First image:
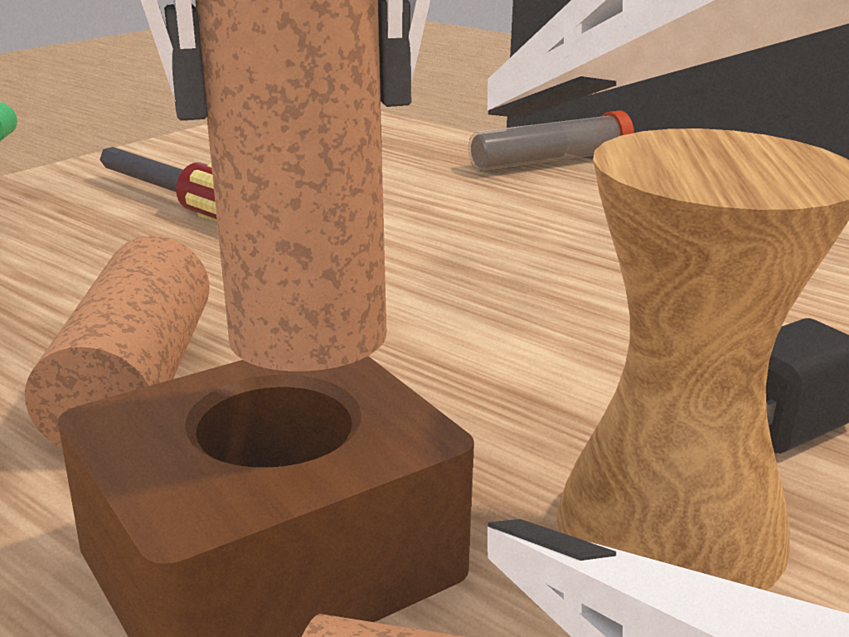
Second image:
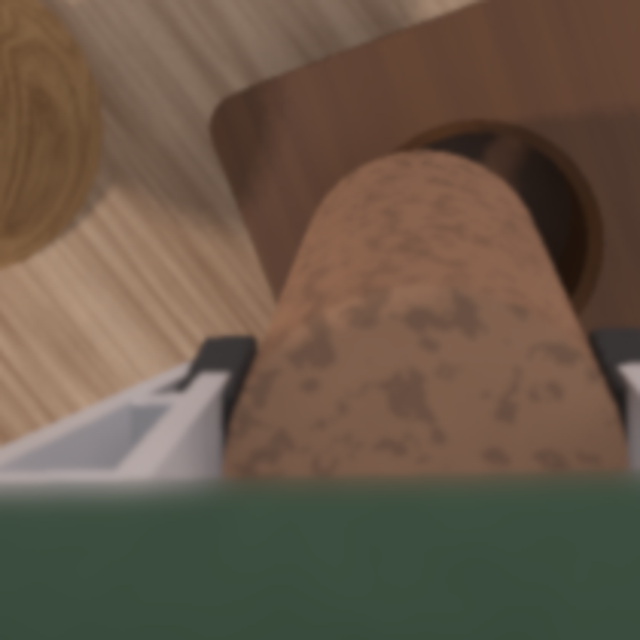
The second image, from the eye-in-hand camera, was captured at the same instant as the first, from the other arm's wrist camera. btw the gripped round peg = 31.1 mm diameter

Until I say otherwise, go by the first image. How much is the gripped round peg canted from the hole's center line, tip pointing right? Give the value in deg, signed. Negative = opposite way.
1.0
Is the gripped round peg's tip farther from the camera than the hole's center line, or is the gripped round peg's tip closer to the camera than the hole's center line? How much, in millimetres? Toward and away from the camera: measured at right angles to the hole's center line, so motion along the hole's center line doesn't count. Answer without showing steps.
1 mm farther
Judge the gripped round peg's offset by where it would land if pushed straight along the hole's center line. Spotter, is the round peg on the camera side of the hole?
No
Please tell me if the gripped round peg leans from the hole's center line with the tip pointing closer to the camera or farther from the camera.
Closer
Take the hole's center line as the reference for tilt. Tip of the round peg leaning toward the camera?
Yes
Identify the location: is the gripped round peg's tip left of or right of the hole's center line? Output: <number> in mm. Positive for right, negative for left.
8
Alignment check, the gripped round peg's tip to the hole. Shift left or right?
Left
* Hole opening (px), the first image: (274, 417)
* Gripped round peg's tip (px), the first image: (308, 335)
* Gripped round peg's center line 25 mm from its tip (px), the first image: (300, 215)
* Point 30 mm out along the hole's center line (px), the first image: (265, 283)
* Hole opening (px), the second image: (477, 245)
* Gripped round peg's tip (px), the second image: (421, 271)
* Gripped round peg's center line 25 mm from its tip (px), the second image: (423, 323)
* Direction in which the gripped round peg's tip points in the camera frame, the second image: [-0.01, -0.21, 0.98]
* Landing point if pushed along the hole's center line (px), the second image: (423, 246)
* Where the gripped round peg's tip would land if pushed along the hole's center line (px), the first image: (311, 412)
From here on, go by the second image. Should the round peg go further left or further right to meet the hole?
right
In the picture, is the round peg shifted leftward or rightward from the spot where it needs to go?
It's shifted leftward.
